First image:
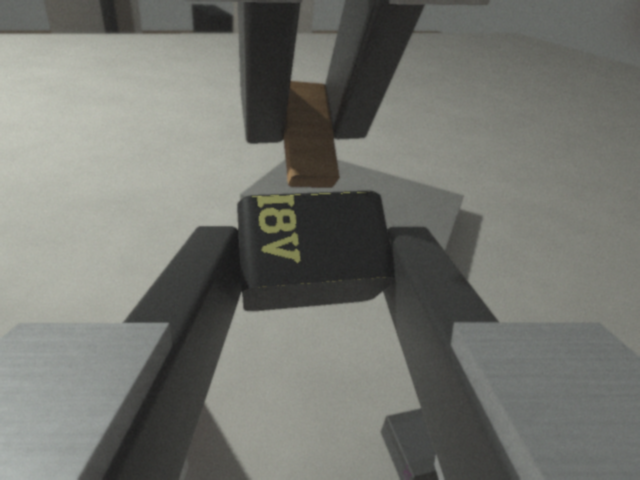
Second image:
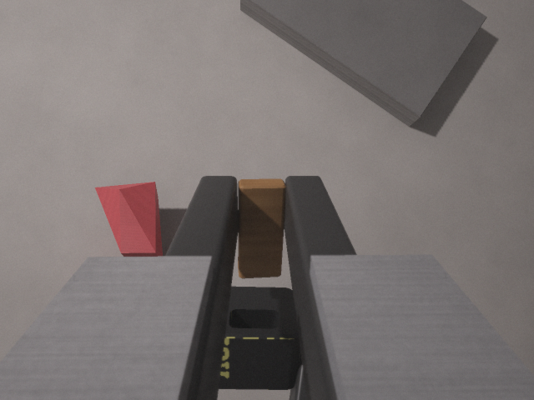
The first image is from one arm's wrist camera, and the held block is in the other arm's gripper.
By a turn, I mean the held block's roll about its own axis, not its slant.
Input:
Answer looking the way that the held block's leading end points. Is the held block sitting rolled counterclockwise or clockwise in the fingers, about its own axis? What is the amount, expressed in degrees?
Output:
counterclockwise, 7°
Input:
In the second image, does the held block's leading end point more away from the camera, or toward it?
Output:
away
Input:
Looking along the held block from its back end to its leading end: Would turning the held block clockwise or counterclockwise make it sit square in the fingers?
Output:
clockwise
